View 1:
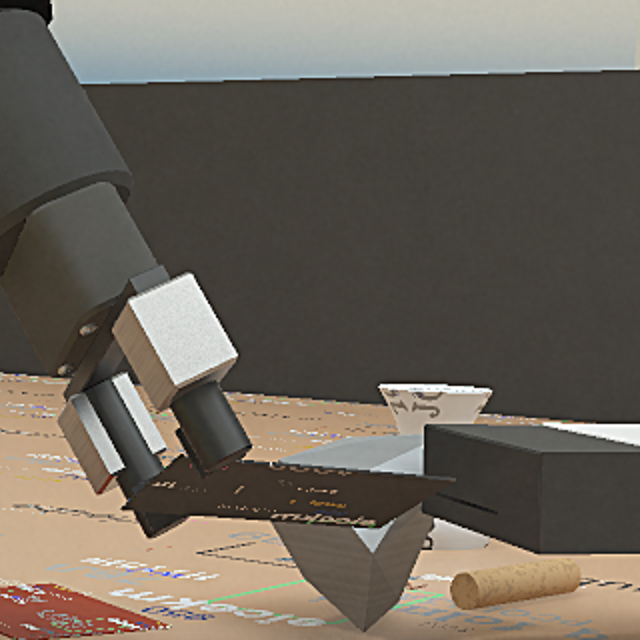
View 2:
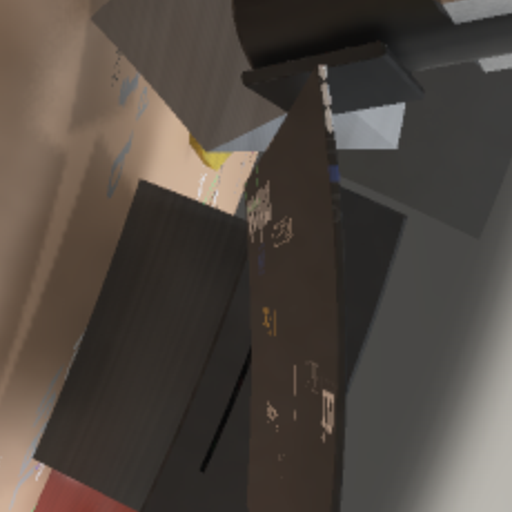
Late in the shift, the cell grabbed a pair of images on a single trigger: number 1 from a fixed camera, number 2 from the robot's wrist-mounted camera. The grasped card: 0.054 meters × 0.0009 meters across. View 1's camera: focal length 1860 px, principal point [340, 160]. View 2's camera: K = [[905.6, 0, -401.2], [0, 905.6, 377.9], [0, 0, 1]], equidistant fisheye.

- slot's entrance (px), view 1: [461, 501]
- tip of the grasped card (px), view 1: [416, 504]
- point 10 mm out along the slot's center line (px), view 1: [431, 502]
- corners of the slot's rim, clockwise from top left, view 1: [429, 489], [496, 511], [496, 515], [429, 493]
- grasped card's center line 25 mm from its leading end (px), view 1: [341, 498]
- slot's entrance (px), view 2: [257, 338]
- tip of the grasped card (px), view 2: [253, 345]
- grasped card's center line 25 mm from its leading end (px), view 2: [268, 354]
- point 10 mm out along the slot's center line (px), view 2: [259, 335]
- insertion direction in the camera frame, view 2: [0.63, 0.00, 0.77]
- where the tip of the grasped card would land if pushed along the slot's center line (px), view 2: [250, 348]
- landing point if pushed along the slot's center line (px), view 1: [464, 504]
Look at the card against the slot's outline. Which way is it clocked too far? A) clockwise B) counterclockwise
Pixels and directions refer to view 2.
B
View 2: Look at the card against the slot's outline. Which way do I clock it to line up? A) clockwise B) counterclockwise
A
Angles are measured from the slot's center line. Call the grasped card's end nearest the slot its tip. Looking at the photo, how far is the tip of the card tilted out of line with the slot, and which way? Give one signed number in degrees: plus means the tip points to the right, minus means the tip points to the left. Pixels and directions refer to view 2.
-3.3°
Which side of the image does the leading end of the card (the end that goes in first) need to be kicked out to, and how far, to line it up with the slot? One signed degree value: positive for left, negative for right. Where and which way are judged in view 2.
-3.3°
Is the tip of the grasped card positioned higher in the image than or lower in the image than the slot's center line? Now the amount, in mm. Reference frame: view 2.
1.8 mm lower
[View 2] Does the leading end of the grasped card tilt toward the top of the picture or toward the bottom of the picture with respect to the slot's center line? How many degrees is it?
4.7° up
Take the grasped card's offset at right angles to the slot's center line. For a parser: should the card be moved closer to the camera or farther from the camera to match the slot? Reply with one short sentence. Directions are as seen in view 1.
It should be moved farther from the camera.
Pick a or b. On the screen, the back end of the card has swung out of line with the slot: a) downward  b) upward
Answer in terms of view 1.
b
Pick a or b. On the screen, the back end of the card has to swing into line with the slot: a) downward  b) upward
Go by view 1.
a
